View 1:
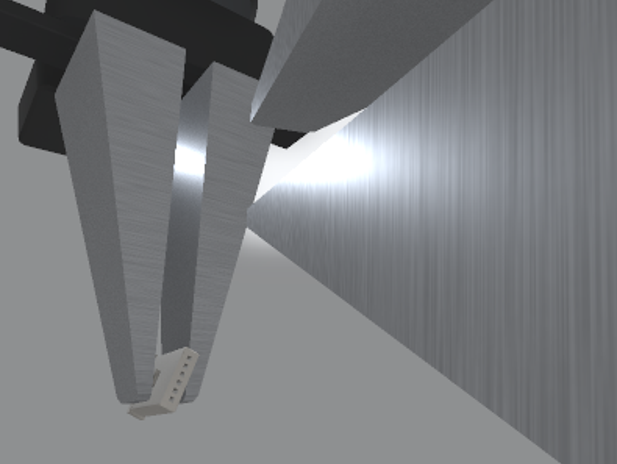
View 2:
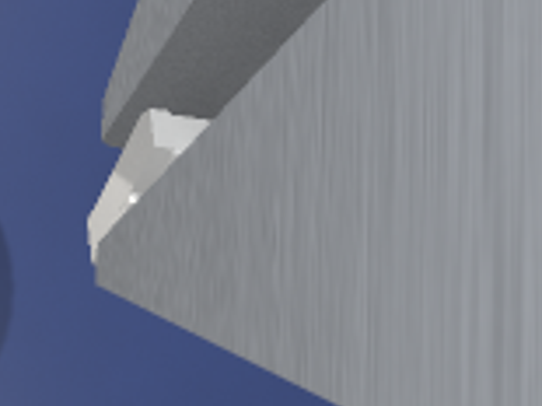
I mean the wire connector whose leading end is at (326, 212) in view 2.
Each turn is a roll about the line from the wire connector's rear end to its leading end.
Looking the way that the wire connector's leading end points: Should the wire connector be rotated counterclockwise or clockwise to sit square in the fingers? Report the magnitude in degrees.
clockwise, 24°
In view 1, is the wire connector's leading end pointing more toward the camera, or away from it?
toward
